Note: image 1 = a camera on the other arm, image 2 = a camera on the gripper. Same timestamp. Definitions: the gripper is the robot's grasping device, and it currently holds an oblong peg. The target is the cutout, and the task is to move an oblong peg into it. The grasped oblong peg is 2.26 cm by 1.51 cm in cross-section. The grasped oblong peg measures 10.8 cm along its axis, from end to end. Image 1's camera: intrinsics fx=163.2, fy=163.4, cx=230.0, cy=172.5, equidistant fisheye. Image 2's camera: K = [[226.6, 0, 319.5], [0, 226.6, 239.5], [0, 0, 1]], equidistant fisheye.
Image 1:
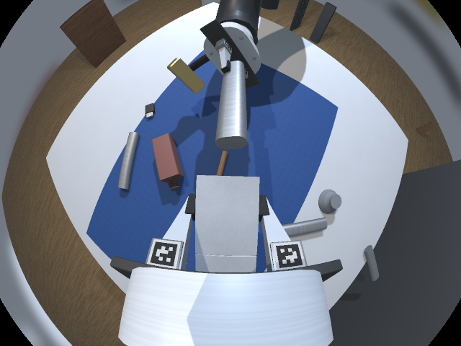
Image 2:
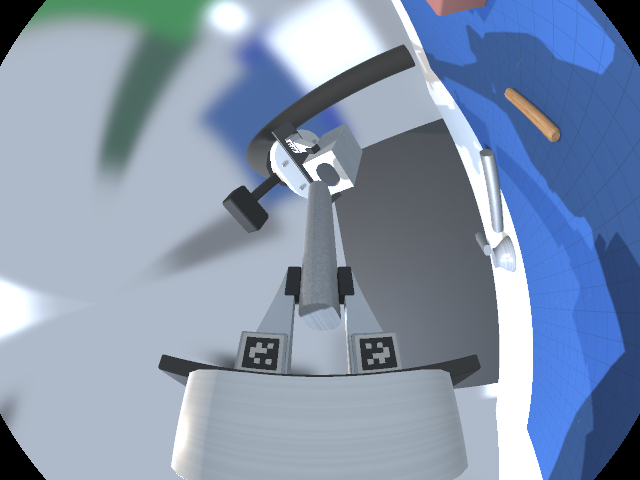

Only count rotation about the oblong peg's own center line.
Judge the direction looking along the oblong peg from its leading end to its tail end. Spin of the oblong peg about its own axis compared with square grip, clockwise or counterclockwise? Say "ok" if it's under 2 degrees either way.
clockwise
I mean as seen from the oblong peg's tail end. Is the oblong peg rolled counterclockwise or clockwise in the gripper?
counterclockwise
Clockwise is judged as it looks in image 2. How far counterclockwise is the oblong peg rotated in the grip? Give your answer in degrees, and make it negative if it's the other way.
19
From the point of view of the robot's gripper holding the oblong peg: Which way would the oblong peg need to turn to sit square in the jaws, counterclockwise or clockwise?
clockwise
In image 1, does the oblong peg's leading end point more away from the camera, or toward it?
toward
